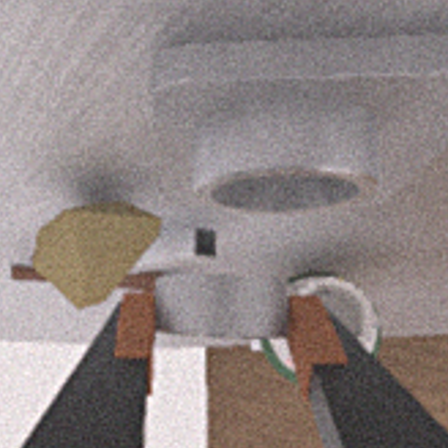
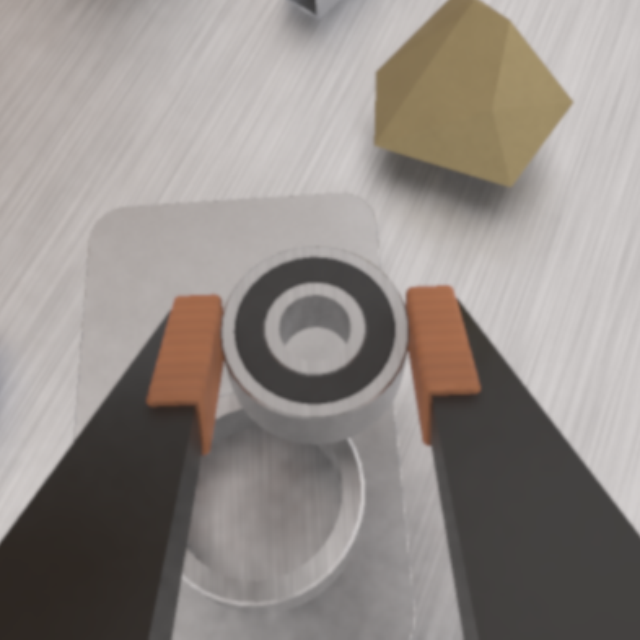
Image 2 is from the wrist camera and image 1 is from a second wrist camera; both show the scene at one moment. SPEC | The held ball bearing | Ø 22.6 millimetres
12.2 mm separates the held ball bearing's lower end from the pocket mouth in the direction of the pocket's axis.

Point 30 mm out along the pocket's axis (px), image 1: [288, 388]
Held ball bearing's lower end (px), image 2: [315, 358]
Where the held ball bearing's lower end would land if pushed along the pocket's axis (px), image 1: [220, 213]
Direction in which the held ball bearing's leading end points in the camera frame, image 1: [0.05, -0.98, 0.19]
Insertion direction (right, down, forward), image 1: [0.03, -0.97, 0.22]
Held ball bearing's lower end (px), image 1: [221, 281]
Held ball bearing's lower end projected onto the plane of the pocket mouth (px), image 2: [319, 389]
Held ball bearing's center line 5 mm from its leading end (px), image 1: [220, 310]
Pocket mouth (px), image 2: [256, 489]
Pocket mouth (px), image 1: [282, 194]
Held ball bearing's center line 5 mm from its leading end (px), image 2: [315, 342]
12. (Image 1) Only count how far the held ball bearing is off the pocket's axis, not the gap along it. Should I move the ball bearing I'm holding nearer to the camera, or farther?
I should move it nearer.
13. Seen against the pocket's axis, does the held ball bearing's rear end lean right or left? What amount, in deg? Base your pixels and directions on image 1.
Left, 2°
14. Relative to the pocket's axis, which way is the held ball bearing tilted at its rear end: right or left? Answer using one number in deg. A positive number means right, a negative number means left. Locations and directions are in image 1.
-2
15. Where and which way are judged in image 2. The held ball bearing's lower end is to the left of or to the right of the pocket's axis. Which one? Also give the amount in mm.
Right, 11.4 mm
